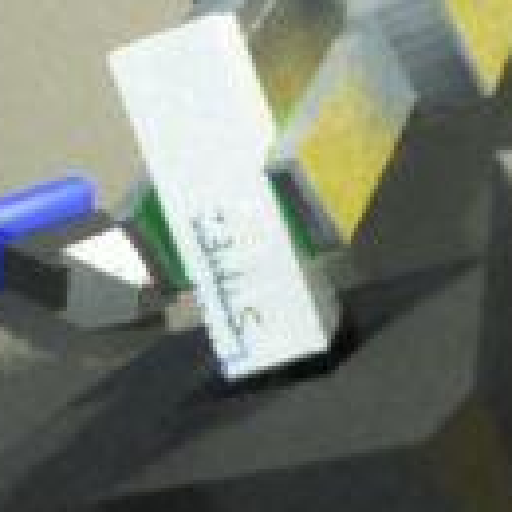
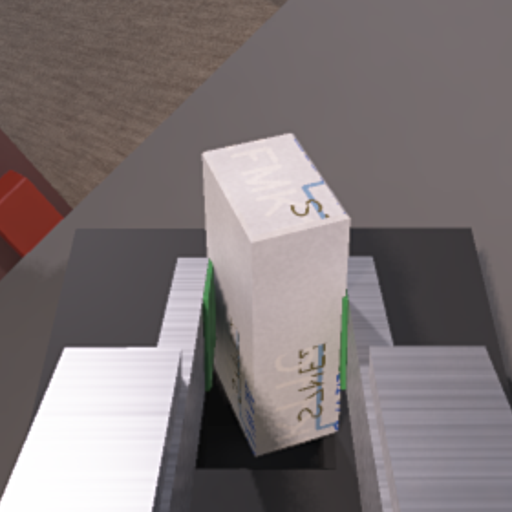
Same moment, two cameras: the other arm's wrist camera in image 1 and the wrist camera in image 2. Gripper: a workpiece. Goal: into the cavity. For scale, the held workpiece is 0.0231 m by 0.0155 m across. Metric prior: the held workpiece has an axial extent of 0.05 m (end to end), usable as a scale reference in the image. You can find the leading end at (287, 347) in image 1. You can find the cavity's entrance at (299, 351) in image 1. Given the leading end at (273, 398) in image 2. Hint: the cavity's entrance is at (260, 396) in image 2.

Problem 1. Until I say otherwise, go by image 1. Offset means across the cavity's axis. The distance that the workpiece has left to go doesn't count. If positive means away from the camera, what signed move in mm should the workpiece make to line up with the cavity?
-2.3 mm
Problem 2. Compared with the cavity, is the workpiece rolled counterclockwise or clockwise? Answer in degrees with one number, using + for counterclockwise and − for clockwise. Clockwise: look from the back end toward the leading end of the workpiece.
21
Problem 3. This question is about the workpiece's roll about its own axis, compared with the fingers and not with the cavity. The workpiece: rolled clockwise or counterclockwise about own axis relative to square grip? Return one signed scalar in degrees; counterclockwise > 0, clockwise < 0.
21
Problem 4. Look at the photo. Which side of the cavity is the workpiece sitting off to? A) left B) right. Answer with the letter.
A
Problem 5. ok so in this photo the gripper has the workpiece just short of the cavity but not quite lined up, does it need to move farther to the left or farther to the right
farther to the right
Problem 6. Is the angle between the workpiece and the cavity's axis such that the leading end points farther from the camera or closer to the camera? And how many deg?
2 degrees closer
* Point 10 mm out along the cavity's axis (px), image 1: (275, 288)
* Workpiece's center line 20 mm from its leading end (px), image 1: (241, 222)
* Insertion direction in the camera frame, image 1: [0.36, 0.93, 0.10]
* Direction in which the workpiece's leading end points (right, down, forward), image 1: [0.35, 0.94, 0.07]
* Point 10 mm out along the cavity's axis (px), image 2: (259, 357)
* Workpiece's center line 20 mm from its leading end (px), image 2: (273, 320)
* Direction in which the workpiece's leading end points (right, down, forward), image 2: [-0.01, 0.77, 0.64]
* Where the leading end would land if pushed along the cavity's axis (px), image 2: (273, 400)
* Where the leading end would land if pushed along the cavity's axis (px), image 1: (288, 351)
